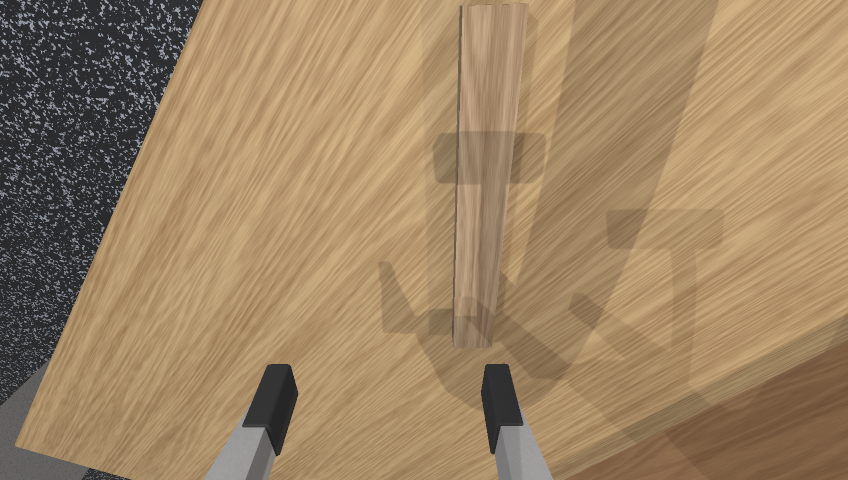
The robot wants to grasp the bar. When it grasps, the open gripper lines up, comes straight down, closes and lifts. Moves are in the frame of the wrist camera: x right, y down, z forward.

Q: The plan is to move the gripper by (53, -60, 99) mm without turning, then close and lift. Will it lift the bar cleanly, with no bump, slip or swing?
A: No.

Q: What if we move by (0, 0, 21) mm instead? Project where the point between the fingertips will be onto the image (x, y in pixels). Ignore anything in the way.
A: (394, 360)

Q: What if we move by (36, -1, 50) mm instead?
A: (468, 340)

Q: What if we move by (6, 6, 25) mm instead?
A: (408, 372)

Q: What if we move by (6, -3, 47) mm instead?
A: (410, 337)
